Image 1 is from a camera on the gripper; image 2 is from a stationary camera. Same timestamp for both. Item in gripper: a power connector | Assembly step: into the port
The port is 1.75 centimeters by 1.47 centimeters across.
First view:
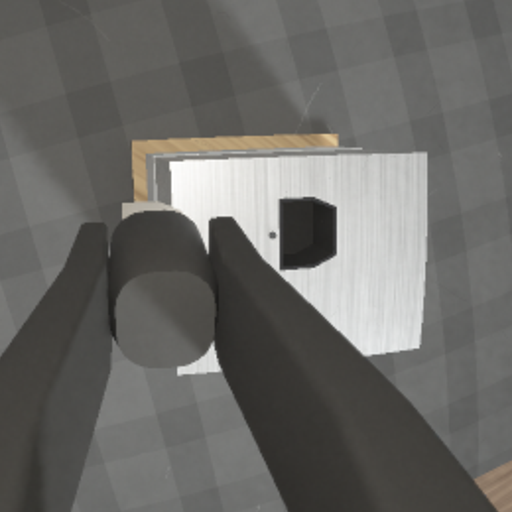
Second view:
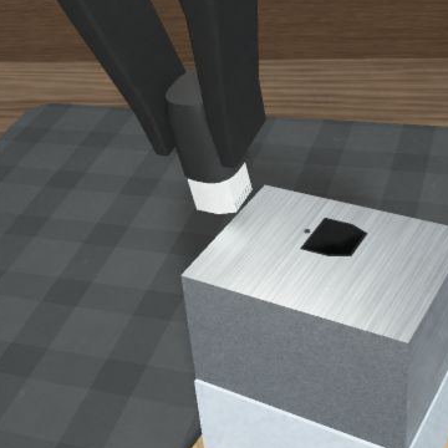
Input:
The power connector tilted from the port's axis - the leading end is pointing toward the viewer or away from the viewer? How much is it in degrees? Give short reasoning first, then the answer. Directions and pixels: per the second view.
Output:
Leading end at [226, 197]
30 mm back along its center line: [207, 129]
If it were straight, that would be at [218, 122]
The difference has a component of 5.6 px toward the viewer
At about 1.44 px/mm, that's 5.6 / 1.44 = 3.9 mm
Its tail end leans asin(3.9 / 30) = 7° that way, so its leading end points away from the viewer
Answer: 7 degrees away

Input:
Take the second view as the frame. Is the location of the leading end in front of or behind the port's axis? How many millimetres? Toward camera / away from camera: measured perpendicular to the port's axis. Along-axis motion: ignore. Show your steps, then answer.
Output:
The second view: leading end at [226, 197], port at [335, 238]
The first view: leading end at [152, 234], port at [308, 233]
Let g be the gap along the axis, d the offset away from the second view's camera, and s the offset to the right in the second view
s ≈ -35.5 mm
In the second view it looks 14.9 mm out along the axis: 0.81 g + 0.58 d + 0.04 s = 14.9
In the first view it looks -34.8 mm out along the axis: 0.37 g - 0.76 d + 0.53 s = -34.8
Solving: g = 3.8 mm, d = 22.9 mm
Answer: 22.9 mm behind
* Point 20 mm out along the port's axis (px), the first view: [336, 246]
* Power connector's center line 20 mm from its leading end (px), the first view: [157, 264]
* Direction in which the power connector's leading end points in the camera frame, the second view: [0.24, 0.76, 0.60]
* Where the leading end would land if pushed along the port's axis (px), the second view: [227, 206]
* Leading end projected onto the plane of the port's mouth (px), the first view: [151, 231]
